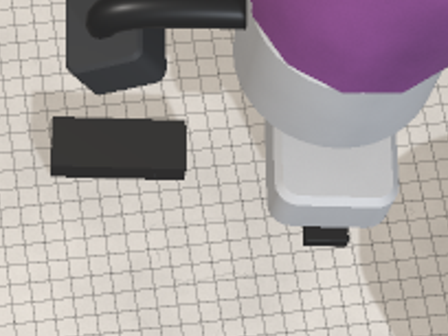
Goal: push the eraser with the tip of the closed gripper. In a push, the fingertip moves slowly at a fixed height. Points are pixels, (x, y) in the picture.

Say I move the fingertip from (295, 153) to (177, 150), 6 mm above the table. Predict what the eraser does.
It slides along with almost no turn.

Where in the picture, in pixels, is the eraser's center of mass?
(118, 148)

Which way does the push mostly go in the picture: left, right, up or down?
left
